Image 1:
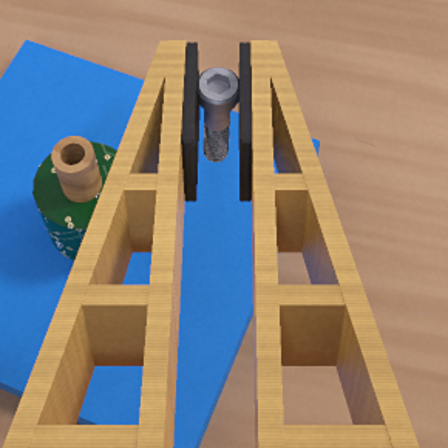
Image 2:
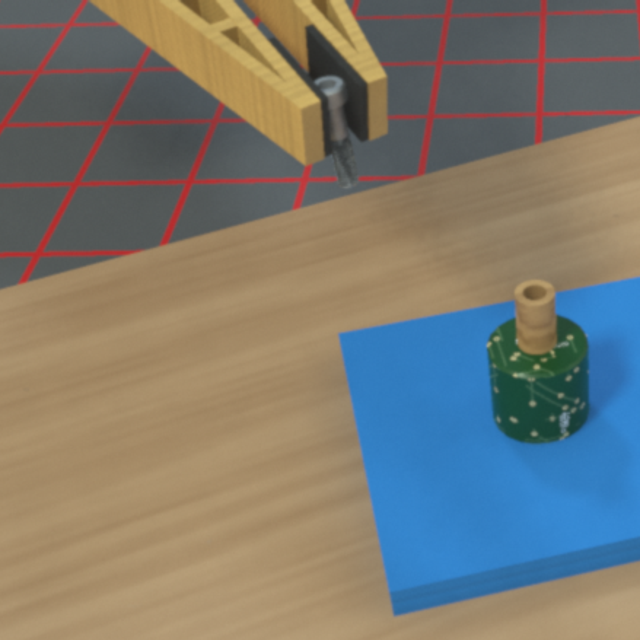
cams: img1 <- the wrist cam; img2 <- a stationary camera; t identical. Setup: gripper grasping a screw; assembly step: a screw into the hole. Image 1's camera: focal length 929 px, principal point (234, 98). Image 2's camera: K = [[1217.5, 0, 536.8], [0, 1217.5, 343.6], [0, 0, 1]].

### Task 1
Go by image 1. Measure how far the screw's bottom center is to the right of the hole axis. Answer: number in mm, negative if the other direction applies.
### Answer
24.5
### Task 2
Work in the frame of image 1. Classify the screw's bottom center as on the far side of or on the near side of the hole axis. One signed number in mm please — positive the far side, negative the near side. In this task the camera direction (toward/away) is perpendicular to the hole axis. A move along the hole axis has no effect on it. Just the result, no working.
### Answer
-22.4
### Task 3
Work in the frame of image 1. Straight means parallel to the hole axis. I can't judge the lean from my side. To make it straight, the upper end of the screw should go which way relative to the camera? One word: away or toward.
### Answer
away
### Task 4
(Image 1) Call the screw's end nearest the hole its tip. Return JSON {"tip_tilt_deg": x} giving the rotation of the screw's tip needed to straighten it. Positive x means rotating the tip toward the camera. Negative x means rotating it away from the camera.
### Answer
{"tip_tilt_deg": 2}
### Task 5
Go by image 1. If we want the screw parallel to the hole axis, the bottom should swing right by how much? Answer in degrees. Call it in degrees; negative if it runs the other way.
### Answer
2
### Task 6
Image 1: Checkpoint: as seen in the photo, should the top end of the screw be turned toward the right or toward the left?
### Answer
left
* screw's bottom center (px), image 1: (215, 152)
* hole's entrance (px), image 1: (72, 154)
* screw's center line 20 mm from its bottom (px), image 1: (218, 85)
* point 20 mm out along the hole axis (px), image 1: (55, 99)
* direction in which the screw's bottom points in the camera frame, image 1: [-0.04, 0.52, 0.86]
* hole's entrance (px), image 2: (534, 292)
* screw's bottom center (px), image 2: (348, 182)
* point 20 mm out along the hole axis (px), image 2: (530, 211)
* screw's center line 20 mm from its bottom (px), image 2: (327, 86)
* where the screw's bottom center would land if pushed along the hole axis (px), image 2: (369, 309)
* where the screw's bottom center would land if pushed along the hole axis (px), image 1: (219, 231)
